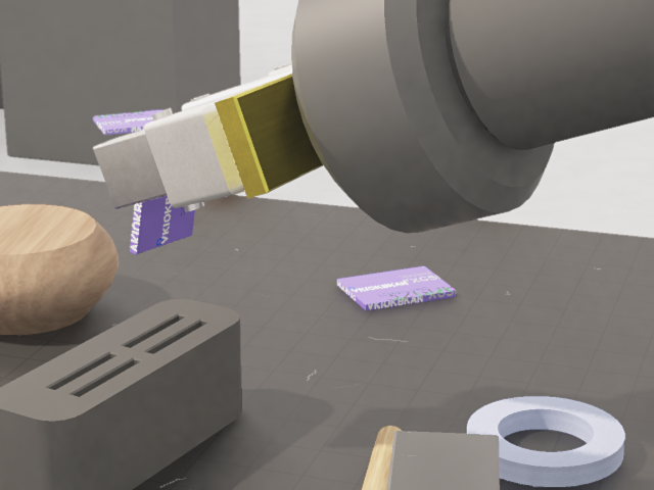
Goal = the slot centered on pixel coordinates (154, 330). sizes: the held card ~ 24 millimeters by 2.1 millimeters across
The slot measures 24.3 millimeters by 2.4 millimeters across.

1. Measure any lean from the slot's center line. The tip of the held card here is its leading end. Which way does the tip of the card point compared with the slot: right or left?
Left
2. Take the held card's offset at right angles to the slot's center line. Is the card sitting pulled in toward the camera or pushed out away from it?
Pulled in toward the camera, 2.7 mm.
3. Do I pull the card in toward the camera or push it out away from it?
Push it out away from the camera, 2.7 mm.
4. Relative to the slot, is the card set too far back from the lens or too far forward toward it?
Too far forward toward the lens, 2.7 mm.
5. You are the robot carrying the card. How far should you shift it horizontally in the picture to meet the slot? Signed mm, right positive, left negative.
-2.7 mm
